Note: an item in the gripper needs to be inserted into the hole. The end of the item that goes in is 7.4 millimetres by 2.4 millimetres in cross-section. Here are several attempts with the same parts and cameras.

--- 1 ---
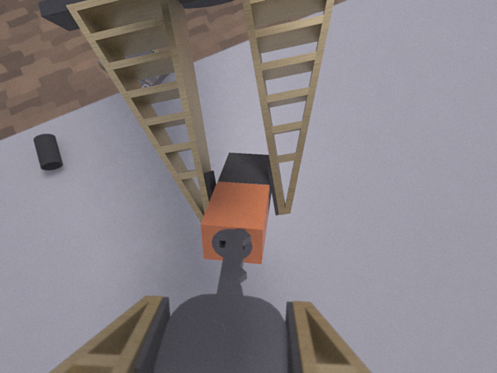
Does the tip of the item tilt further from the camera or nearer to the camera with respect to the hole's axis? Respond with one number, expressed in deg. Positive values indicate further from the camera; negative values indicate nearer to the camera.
-2
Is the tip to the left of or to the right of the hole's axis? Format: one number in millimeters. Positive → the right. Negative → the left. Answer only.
1.6
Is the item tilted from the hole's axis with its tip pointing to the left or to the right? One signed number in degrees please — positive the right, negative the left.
-4
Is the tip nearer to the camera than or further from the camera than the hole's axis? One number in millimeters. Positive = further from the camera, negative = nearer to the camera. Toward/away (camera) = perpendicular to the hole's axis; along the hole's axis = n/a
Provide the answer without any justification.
-7.5
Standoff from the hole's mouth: 1.2 mm

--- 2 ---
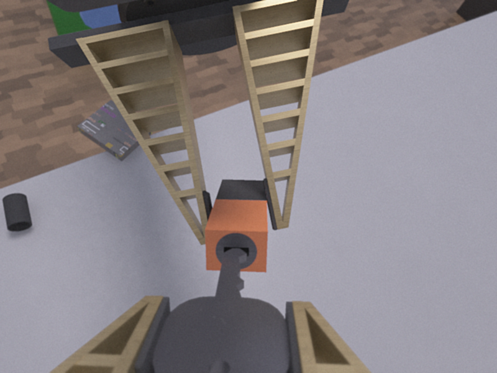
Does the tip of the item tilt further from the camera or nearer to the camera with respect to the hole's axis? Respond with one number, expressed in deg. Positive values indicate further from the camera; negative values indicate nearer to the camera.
0
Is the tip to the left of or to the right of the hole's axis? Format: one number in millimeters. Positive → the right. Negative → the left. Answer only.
0.0
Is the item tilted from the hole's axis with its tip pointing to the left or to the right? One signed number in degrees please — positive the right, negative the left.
0
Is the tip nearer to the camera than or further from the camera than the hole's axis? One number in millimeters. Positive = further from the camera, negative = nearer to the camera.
0.0
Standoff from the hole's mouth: 0.1 mm

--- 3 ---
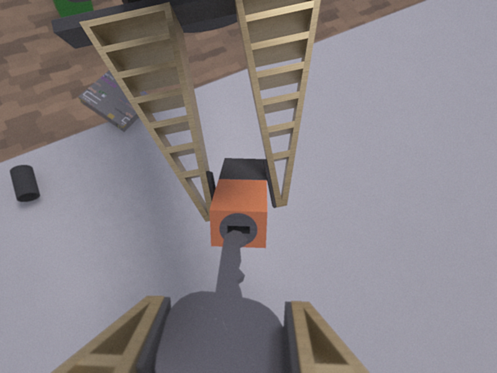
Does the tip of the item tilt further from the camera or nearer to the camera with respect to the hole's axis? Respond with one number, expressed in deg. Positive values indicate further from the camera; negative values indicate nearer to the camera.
-7
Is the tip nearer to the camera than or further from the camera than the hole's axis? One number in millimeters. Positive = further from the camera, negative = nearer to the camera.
-5.8
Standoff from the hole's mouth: 11.7 mm

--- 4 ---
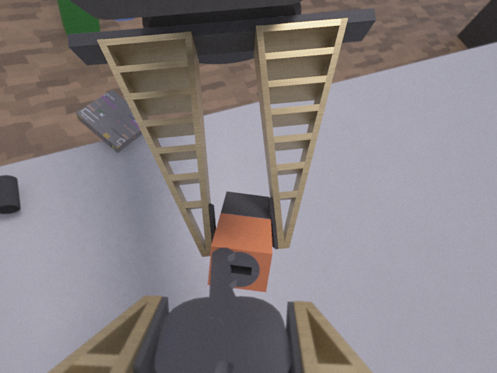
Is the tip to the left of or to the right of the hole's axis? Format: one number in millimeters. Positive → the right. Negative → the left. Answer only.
-5.9
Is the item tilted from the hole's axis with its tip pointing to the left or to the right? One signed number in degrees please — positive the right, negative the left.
-6
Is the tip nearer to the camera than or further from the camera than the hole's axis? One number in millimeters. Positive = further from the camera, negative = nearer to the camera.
-6.3
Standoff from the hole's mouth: 0.3 mm

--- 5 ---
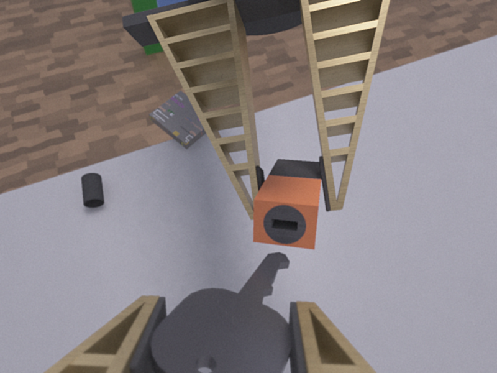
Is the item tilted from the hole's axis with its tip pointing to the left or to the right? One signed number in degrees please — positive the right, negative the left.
11
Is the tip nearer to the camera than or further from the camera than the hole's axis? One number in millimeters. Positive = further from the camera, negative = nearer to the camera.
9.2
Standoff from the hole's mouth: 3.0 mm

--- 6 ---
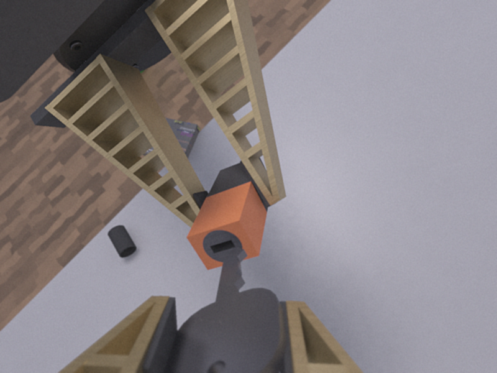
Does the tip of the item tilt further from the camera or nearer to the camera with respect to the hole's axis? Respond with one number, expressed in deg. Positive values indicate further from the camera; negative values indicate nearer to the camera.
11
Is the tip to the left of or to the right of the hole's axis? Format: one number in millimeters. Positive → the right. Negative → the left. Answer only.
4.9
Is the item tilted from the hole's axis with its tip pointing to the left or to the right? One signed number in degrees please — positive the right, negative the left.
-4
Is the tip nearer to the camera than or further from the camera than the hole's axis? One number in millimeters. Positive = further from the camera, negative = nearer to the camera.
-1.7
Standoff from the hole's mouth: 2.3 mm

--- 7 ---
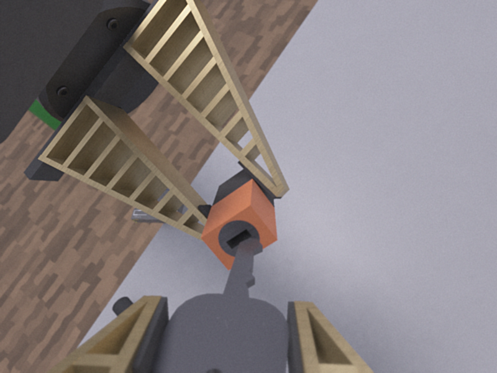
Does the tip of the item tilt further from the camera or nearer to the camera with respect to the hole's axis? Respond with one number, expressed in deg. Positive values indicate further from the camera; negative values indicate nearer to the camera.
-9
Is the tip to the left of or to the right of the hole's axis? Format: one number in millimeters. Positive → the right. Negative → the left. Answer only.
4.5
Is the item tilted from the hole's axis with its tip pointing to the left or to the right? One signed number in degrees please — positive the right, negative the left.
7
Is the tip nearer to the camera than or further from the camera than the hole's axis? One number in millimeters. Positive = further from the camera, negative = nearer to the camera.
-0.7
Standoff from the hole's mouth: 2.1 mm

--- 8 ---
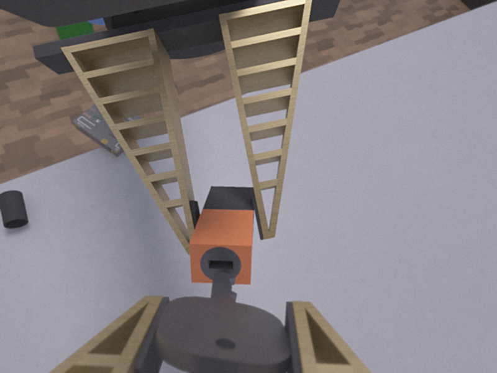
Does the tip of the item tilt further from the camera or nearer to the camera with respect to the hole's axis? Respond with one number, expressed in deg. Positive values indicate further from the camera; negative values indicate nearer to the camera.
19
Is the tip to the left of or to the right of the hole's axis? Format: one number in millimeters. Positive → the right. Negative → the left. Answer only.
1.9
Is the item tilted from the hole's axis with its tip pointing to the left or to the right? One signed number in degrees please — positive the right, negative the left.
-2
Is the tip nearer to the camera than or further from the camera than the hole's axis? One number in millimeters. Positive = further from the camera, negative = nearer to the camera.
3.5
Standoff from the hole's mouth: 0.9 mm
